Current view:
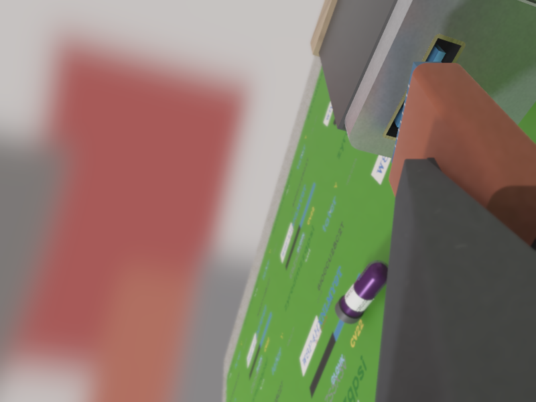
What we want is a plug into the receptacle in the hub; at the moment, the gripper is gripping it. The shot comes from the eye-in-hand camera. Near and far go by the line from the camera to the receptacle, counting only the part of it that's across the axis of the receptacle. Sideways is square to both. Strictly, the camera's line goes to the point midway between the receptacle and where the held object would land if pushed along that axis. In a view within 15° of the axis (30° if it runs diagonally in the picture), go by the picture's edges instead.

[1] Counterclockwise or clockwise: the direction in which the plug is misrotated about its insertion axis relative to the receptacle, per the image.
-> counterclockwise

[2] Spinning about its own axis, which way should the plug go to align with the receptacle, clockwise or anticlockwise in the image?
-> It should go clockwise.

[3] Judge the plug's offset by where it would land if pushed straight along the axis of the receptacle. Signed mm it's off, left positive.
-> 4.0 mm
